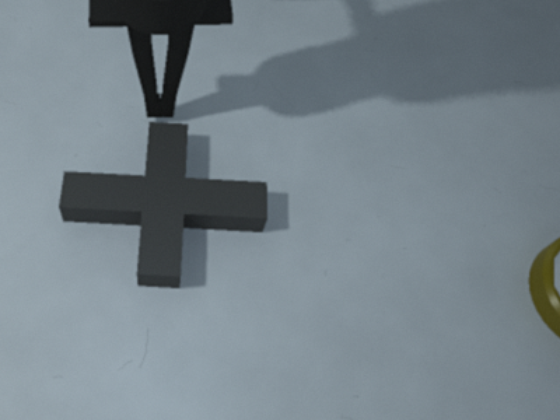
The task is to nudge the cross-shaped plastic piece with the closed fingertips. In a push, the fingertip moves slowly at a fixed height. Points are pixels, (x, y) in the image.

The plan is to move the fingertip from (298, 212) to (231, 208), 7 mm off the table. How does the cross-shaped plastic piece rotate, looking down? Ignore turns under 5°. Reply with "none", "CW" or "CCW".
none
